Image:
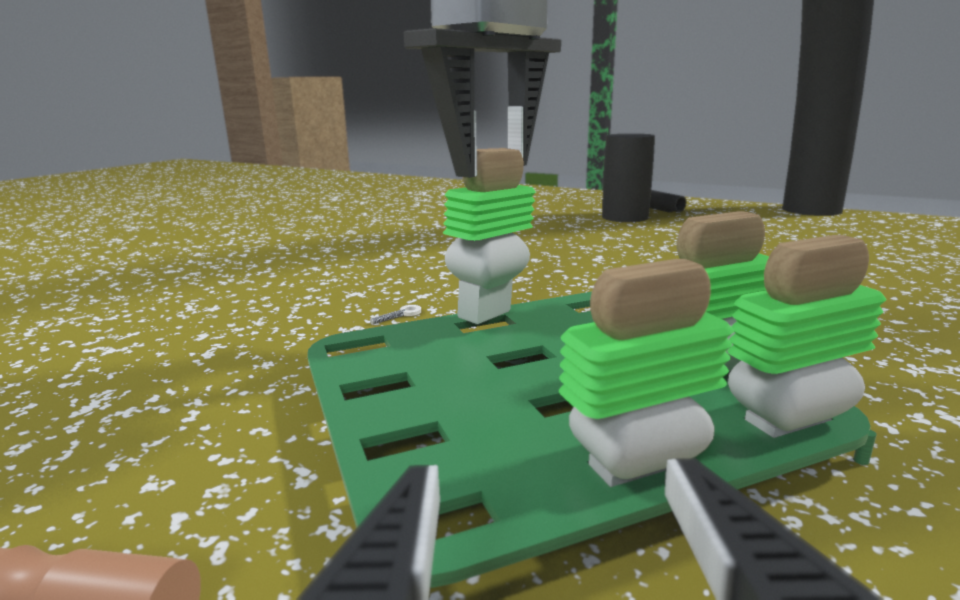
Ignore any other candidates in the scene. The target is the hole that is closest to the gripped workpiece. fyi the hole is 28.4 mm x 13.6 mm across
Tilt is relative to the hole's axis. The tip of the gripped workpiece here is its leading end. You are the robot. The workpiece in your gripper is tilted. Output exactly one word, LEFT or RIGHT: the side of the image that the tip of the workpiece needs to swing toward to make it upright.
RIGHT

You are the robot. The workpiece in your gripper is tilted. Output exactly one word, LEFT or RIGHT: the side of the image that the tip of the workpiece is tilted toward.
LEFT

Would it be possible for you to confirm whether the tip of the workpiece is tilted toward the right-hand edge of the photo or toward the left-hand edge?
It is tilted toward the left-hand edge.

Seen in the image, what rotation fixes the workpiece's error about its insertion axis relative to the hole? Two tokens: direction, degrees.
clockwise 30

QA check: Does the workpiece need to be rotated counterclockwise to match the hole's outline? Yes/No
No
